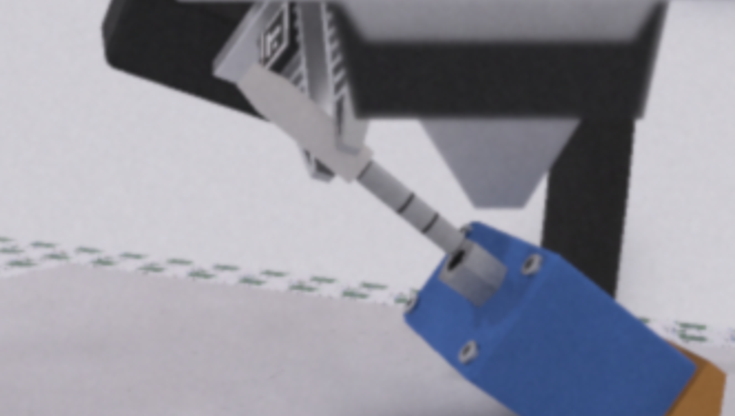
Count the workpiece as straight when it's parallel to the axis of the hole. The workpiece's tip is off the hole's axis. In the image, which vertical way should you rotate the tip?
Up
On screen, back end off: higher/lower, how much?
Higher, 2°
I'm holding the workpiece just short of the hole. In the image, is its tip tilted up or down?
Down
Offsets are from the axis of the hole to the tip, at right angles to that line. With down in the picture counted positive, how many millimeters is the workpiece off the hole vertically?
-3.0 mm
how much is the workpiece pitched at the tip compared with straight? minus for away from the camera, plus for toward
+5°
